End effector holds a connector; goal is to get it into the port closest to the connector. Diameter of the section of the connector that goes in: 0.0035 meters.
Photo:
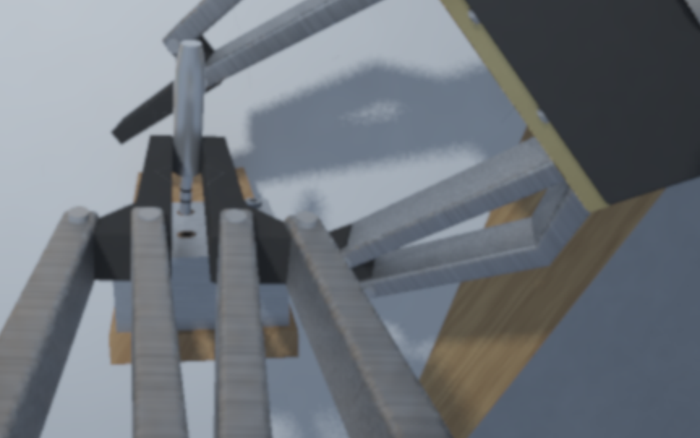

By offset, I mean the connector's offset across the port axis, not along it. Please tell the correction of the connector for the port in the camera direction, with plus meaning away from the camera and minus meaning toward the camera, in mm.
+3.3 mm
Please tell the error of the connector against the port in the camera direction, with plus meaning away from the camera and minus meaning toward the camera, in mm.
-3.3 mm
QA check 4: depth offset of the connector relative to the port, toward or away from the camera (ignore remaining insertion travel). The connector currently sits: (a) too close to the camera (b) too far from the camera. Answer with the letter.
a
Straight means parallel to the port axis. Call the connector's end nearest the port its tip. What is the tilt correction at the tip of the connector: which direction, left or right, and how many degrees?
Right, 4.1°
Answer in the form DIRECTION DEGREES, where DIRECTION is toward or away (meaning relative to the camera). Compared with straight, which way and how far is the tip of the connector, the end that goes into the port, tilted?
away 9.4
